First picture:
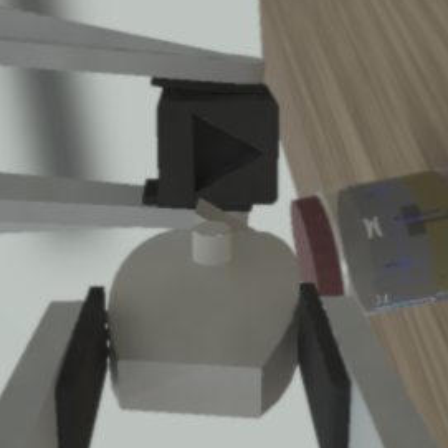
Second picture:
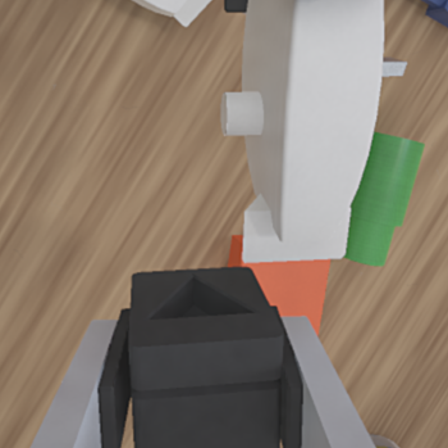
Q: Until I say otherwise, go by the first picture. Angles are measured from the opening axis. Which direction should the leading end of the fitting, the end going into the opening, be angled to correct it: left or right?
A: left

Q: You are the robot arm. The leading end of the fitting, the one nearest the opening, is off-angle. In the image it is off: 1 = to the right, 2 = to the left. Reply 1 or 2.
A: 1

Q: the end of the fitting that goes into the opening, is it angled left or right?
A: right

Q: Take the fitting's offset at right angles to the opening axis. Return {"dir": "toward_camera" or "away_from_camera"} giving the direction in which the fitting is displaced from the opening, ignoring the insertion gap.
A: {"dir": "away_from_camera"}

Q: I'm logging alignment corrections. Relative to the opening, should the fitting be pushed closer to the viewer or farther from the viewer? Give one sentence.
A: It should be pushed closer to the viewer.

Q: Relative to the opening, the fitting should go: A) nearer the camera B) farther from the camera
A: A
